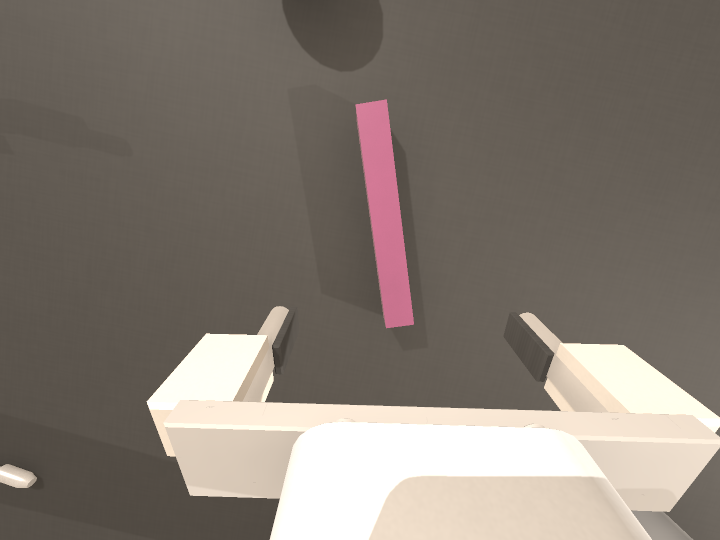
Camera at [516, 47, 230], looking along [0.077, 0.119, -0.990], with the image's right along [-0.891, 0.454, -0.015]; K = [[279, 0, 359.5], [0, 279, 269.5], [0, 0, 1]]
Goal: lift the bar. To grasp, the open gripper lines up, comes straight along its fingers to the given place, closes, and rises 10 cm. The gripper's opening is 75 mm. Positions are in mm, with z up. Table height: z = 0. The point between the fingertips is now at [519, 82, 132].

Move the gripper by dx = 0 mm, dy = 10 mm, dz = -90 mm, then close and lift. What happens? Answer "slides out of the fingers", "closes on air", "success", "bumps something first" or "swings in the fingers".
closes on air

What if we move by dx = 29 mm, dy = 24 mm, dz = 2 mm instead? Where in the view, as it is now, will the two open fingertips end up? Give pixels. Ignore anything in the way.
[260, 410] and [461, 416]

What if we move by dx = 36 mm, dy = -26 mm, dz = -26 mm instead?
[214, 285] and [379, 289]

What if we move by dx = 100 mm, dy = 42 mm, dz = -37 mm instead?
[190, 443] and [329, 448]
